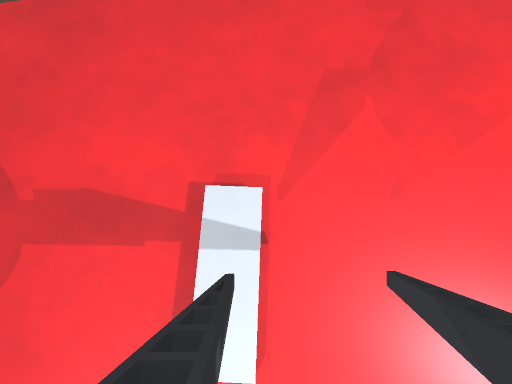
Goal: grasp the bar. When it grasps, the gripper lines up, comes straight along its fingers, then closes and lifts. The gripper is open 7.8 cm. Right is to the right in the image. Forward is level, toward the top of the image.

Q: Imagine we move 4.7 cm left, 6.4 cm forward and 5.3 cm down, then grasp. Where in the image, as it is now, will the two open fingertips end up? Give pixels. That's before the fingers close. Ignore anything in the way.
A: (182, 193) and (282, 191)

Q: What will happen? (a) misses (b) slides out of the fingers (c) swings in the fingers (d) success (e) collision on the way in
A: d

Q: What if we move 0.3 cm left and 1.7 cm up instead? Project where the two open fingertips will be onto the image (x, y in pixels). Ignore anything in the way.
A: (223, 281) and (396, 278)

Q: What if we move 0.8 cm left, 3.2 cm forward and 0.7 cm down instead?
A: (223, 221) and (358, 219)

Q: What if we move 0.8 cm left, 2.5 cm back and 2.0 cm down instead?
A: (222, 328) and (362, 325)

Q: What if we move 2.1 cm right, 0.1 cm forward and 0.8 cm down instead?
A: (273, 277) and (417, 275)

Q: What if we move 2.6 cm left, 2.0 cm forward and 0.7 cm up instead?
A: (183, 239) and (335, 236)

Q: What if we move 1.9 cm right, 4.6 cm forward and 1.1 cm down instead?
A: (269, 199) and (398, 197)

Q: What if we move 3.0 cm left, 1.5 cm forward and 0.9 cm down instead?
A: (183, 252) and (321, 250)
